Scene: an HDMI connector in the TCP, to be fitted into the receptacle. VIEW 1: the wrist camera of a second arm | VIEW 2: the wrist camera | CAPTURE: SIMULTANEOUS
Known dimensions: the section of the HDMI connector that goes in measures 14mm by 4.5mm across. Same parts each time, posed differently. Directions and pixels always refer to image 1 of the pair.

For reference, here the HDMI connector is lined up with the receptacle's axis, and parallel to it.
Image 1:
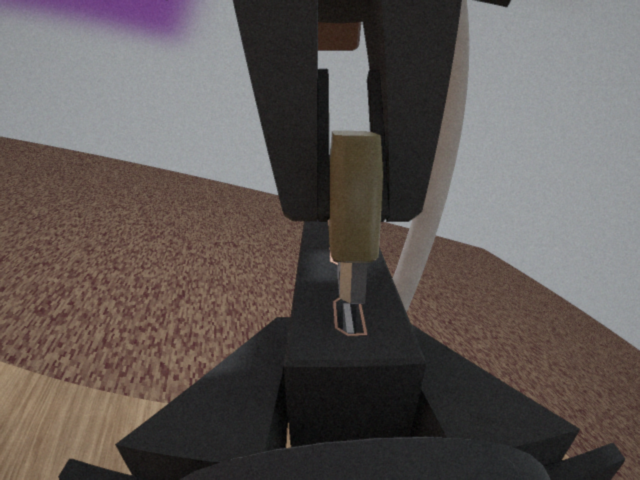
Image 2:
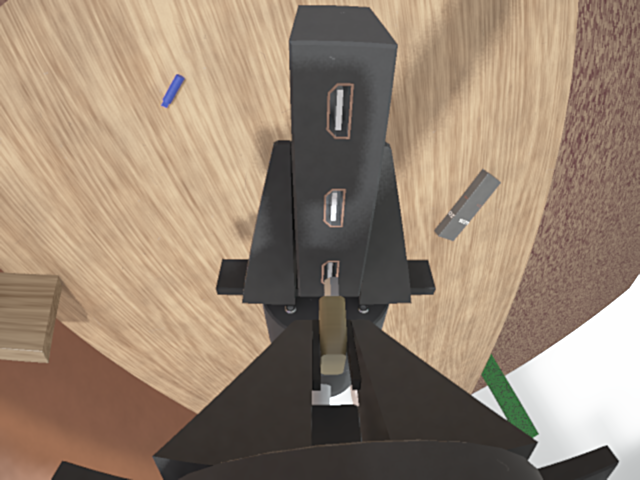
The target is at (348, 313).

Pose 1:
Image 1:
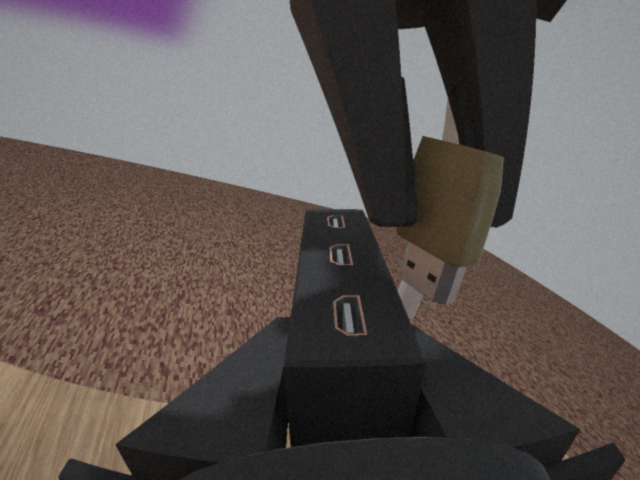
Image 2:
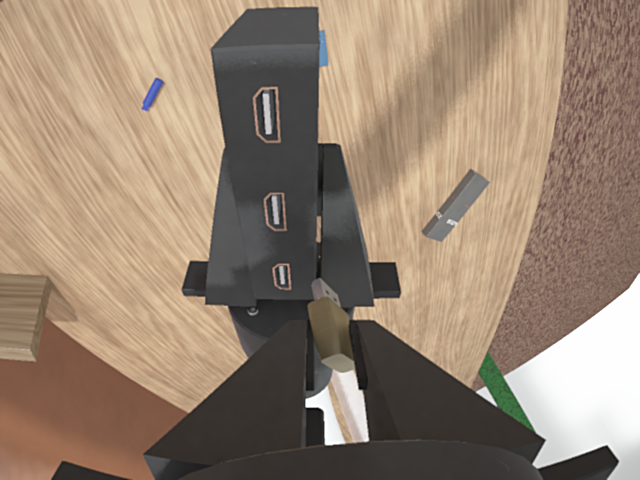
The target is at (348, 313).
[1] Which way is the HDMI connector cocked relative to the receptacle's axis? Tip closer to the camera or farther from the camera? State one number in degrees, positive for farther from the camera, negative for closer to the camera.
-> -3

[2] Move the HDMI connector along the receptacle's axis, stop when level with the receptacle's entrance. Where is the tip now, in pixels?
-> (419, 311)

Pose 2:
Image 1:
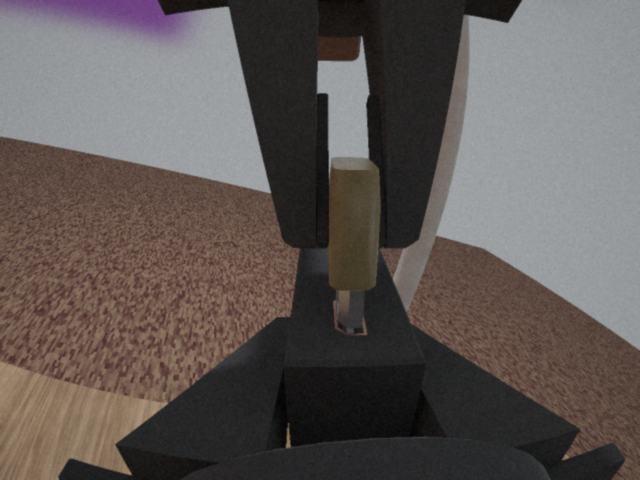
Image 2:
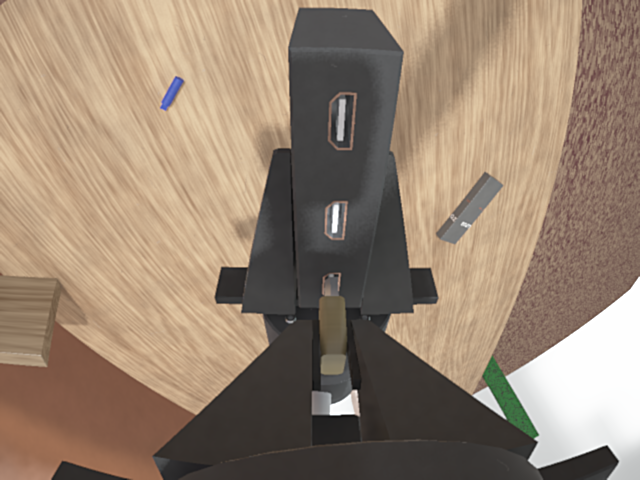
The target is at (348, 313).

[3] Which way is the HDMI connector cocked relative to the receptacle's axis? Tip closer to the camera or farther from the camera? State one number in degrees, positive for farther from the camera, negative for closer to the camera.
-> 0

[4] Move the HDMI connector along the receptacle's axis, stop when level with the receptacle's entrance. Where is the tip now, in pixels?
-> (347, 313)

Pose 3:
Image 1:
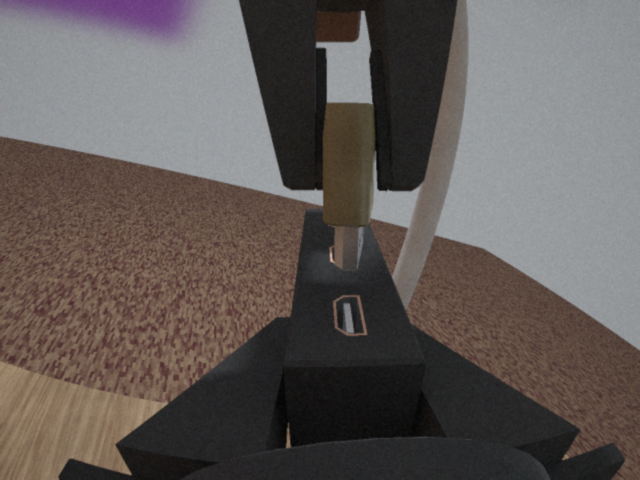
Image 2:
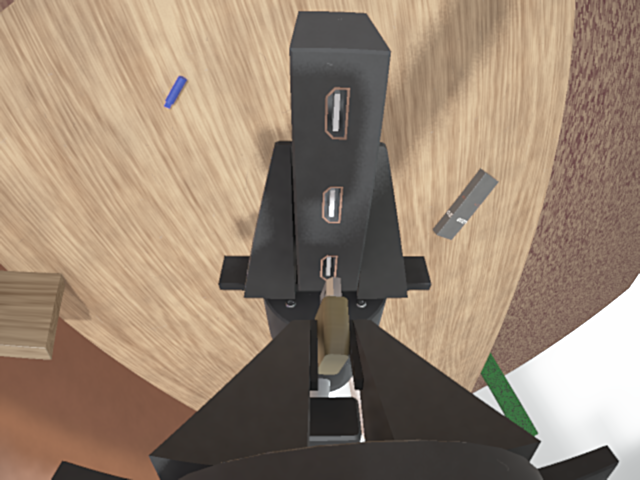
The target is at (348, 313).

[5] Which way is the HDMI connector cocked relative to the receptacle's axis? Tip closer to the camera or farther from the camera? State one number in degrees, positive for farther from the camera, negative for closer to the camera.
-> 0

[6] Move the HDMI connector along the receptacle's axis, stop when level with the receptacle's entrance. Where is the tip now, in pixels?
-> (347, 305)

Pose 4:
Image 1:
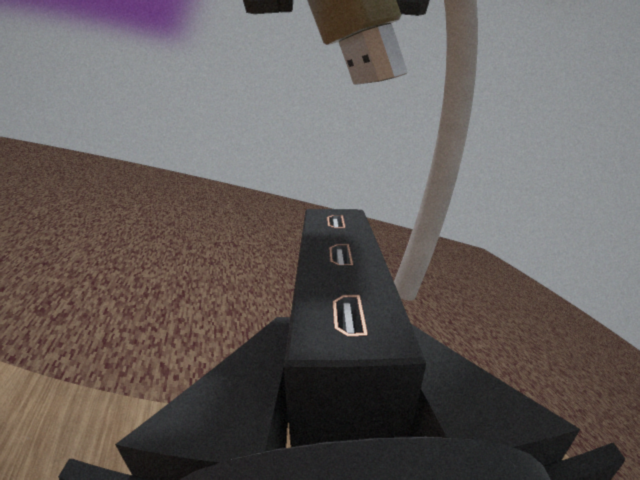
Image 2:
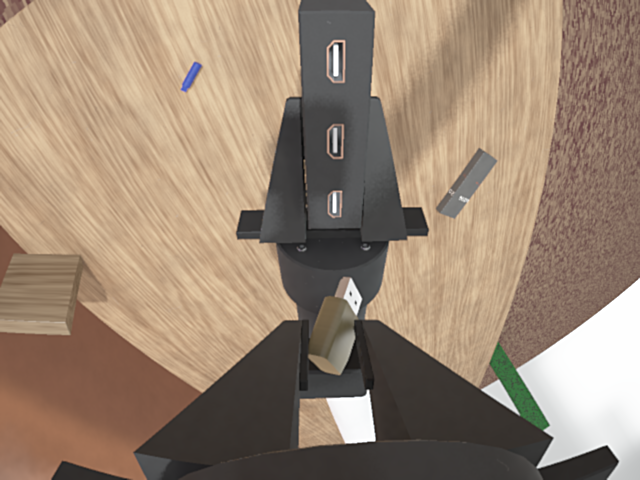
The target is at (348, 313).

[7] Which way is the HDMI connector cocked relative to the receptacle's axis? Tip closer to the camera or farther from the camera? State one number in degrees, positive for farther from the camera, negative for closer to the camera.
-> 10

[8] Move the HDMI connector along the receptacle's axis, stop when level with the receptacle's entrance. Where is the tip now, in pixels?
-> (367, 309)
